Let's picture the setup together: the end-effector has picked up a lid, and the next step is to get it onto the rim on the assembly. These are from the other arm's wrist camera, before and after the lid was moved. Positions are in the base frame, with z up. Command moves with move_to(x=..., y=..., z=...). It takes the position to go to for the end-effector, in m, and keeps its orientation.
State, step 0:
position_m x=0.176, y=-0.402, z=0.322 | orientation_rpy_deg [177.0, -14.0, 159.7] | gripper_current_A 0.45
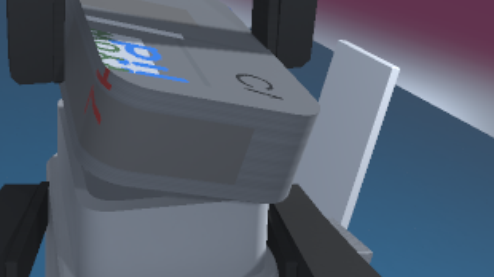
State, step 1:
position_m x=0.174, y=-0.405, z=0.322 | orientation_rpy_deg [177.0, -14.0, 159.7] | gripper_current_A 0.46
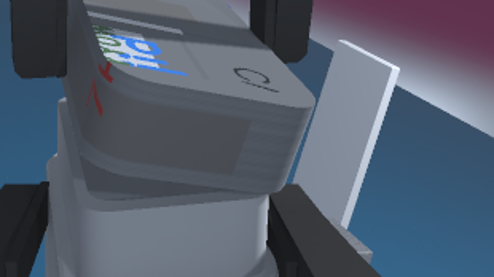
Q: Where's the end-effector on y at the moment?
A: -0.405 m
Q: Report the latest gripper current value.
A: 0.46 A
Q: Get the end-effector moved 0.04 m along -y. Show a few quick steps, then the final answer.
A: Now at x=0.174, y=-0.405, z=0.322
Move by x=0.000, y=-0.040, z=0.000
x: 0.174 + 0.000 = 0.174
y: -0.405 - 0.040 = -0.445
z: 0.322 + 0.000 = 0.322
Final answer: move_to(x=0.174, y=-0.445, z=0.322)
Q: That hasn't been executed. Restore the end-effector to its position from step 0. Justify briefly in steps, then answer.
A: Now at x=0.174, y=-0.405, z=0.322
Move by x=0.002, y=0.003, z=0.000
x: 0.174 + 0.002 = 0.176
y: -0.405 + 0.003 = -0.402
z: 0.322 + 0.000 = 0.322
Final answer: move_to(x=0.176, y=-0.402, z=0.322)
